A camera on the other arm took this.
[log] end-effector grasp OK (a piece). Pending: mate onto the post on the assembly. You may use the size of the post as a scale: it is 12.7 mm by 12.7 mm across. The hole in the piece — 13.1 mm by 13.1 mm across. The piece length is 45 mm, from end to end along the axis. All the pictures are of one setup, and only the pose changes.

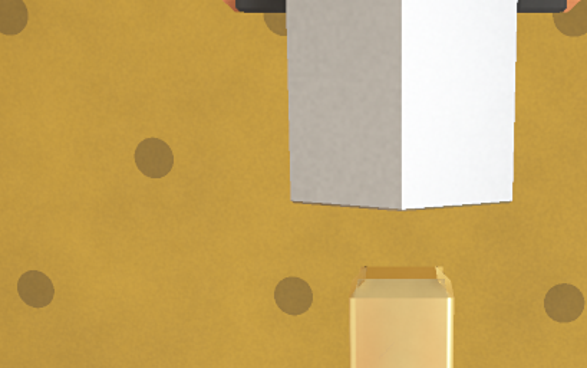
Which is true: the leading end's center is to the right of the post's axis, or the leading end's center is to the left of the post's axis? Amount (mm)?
0 mm
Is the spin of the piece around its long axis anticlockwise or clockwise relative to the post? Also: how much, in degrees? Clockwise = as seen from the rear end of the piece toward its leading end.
0 degrees
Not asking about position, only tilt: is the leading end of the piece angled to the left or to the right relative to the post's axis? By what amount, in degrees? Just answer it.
0 degrees
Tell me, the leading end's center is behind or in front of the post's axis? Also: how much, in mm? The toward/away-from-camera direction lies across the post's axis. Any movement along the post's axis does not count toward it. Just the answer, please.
0 mm
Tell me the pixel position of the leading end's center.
(401, 195)
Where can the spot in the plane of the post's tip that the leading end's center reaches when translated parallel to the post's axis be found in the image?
(401, 272)
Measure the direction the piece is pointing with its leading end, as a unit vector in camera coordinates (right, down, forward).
[0.00, 0.96, 0.29]
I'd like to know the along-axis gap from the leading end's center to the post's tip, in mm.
9 mm

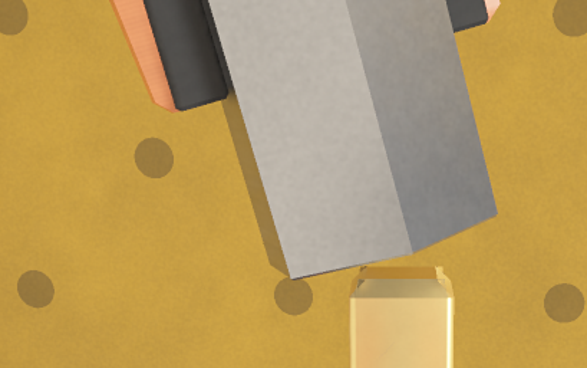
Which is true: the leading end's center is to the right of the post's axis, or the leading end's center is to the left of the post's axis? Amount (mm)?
left, 2 mm
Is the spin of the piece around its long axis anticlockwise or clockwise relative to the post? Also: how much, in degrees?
anticlockwise, 15 degrees
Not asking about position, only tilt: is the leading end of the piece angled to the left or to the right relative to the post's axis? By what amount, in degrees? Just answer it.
right, 15 degrees
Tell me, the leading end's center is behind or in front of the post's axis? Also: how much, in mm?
in front, 2 mm
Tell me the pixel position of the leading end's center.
(381, 242)
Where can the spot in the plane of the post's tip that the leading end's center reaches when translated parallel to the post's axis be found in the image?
(381, 275)
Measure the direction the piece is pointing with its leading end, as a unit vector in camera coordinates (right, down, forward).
[0.26, 0.92, 0.30]
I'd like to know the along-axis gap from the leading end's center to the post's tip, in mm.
4 mm

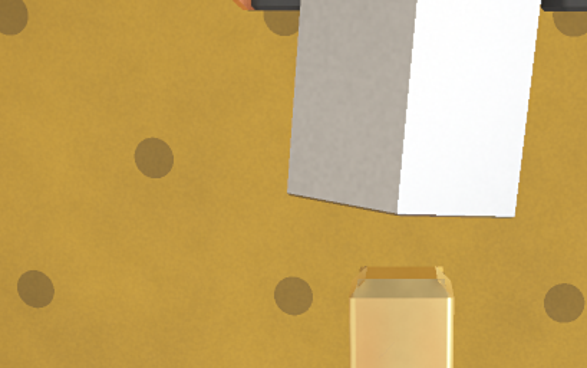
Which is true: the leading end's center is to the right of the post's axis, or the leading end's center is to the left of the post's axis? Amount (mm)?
0 mm
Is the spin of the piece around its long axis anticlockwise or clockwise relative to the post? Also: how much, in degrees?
clockwise, 3 degrees
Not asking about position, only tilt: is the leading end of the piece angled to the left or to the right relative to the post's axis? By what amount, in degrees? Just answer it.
left, 6 degrees
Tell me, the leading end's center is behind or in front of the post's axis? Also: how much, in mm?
in front, 5 mm
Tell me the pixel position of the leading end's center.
(403, 199)
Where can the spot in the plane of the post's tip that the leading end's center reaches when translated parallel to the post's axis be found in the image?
(403, 280)
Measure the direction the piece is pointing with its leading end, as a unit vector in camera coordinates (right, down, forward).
[-0.10, 0.95, 0.30]
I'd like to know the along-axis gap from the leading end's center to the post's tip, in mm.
10 mm

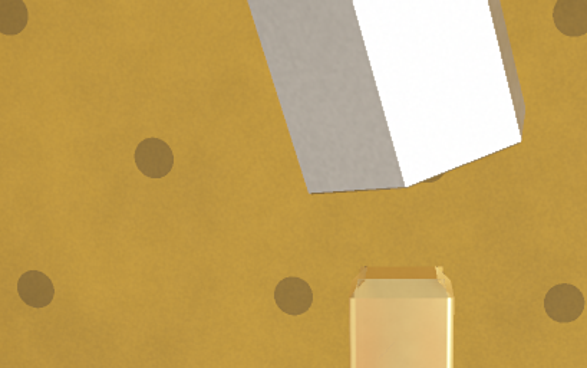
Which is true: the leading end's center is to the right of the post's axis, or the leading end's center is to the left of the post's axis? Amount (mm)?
right, 2 mm
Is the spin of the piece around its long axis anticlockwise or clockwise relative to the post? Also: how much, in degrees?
clockwise, 8 degrees
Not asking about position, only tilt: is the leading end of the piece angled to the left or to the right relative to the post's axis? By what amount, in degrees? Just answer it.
right, 16 degrees
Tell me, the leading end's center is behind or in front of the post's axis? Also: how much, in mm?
behind, 1 mm
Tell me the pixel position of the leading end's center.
(420, 152)
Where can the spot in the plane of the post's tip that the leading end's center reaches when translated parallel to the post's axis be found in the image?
(419, 271)
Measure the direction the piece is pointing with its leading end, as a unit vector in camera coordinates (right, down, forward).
[0.27, 0.87, 0.42]
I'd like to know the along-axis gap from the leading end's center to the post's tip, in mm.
15 mm

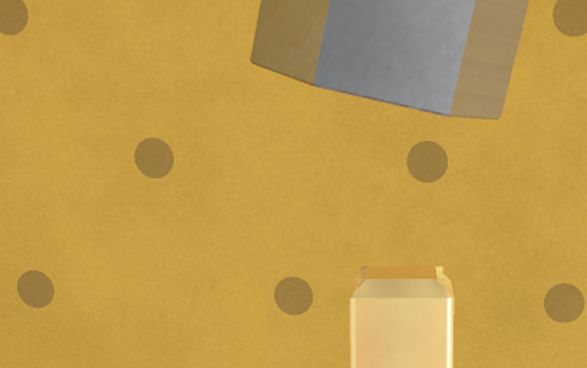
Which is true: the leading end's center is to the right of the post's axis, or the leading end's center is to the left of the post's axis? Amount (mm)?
left, 3 mm
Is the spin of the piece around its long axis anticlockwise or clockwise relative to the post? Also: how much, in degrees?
clockwise, 27 degrees
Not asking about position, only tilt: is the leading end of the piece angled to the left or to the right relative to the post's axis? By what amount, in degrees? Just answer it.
left, 13 degrees
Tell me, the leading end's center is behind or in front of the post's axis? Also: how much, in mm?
in front, 4 mm
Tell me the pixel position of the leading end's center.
(376, 92)
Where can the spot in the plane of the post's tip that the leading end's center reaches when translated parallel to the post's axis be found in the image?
(377, 279)
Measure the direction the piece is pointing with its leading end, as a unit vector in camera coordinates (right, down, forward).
[-0.22, 0.93, 0.30]
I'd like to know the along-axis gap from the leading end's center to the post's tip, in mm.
22 mm
